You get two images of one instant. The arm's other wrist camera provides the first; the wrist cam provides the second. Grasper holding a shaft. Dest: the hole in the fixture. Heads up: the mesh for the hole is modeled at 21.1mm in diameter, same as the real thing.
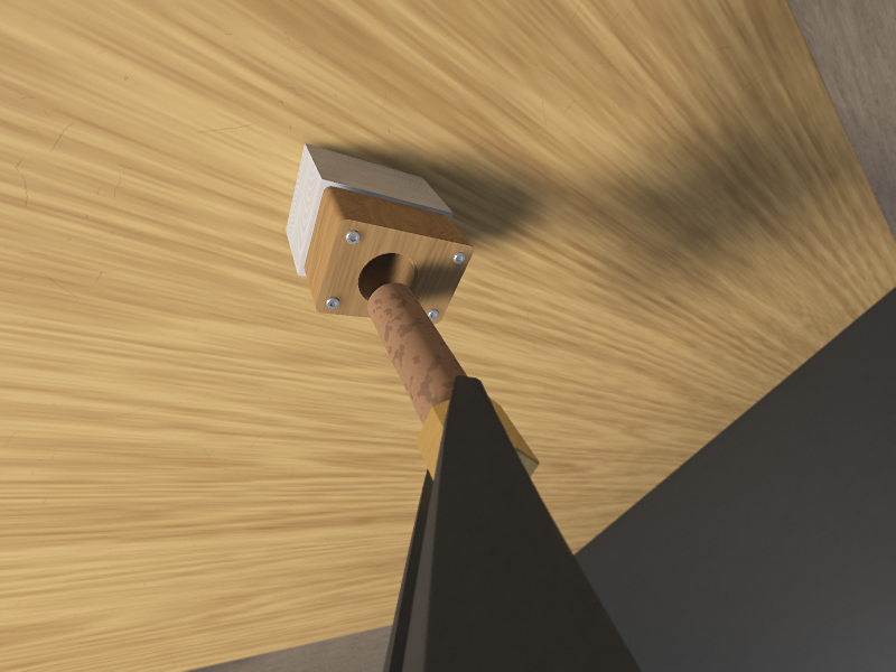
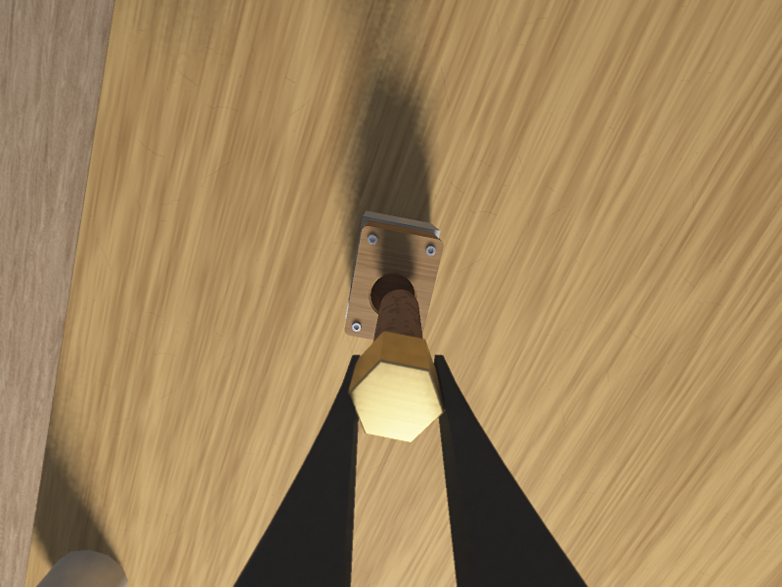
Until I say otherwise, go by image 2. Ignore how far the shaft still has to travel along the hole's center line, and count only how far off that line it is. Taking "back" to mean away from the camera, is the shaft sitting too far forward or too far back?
too far back

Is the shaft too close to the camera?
No.

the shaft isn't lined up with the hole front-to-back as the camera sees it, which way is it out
back, away from the camera

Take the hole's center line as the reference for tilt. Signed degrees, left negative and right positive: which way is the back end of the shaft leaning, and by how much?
-3°

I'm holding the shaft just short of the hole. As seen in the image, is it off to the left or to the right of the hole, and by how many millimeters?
To the right, 2.4 mm

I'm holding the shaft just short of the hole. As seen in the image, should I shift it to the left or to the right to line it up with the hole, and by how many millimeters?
To the left, 2.4 mm
